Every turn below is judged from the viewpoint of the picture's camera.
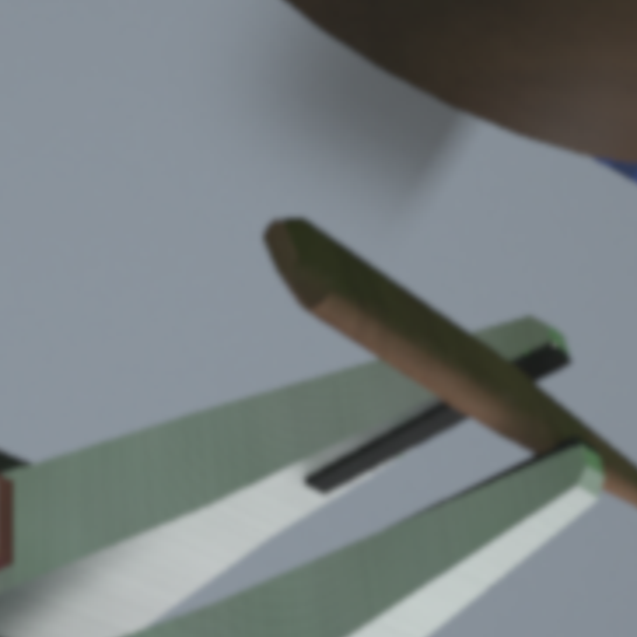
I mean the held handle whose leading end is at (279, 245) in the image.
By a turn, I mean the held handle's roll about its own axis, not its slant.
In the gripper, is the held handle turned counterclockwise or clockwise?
counterclockwise
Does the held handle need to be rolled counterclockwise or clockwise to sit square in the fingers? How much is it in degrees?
15 degrees clockwise
